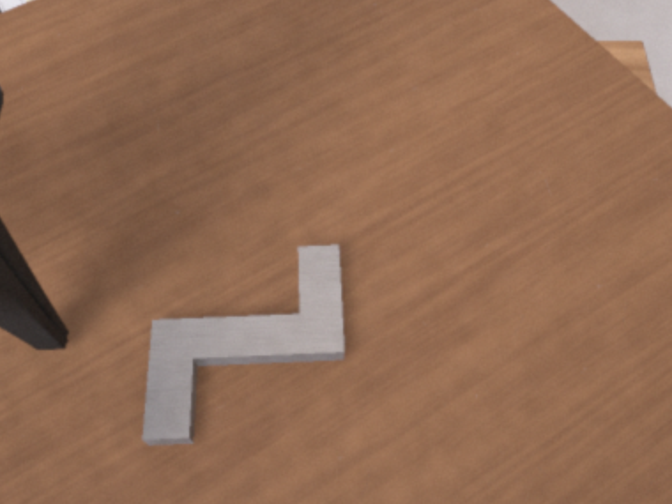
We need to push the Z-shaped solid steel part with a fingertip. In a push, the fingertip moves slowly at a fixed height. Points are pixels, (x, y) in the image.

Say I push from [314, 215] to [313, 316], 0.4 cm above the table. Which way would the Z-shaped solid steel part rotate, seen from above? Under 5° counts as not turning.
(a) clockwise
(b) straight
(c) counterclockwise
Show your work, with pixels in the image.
In the image, it goes mostly down.
The center of mass is at [248, 340].
The push's line passes right of the center of mass.
Pushing down, right of the center of mass, turns it clockwise.
Answer: a
